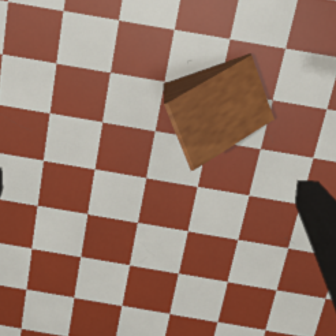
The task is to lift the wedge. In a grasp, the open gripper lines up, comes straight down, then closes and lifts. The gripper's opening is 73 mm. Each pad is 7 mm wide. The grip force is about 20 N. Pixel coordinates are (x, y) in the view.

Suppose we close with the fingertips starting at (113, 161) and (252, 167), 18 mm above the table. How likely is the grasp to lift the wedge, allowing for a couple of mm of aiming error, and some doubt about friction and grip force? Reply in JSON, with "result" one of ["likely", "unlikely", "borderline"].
{"result": "unlikely"}
